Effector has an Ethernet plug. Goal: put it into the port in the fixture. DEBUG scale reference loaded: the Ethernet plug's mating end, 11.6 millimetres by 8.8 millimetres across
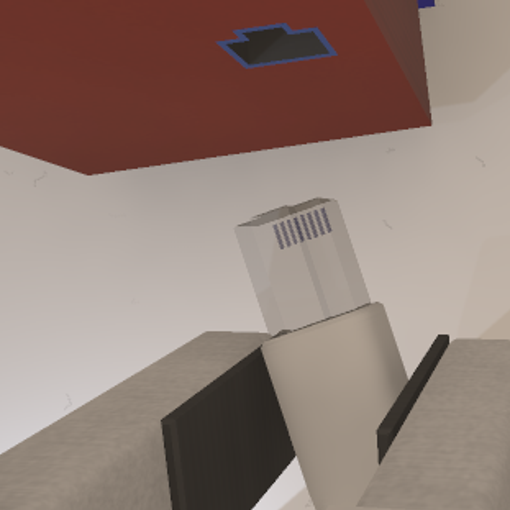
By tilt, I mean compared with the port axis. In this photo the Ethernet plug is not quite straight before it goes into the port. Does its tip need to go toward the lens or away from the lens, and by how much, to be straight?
Away from the lens, 4°
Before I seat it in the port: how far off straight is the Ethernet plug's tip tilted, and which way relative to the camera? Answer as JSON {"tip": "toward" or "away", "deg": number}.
{"tip": "toward", "deg": 4}
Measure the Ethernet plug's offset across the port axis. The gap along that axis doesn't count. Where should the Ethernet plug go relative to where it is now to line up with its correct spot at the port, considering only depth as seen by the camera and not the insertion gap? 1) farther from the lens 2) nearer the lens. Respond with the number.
1
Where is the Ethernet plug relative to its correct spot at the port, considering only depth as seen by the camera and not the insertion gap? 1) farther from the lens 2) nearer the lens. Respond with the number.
2
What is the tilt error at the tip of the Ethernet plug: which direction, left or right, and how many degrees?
Left, 13°
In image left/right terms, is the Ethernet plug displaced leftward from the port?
Yes
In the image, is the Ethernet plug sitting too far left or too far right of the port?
Left
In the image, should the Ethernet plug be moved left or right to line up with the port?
Right
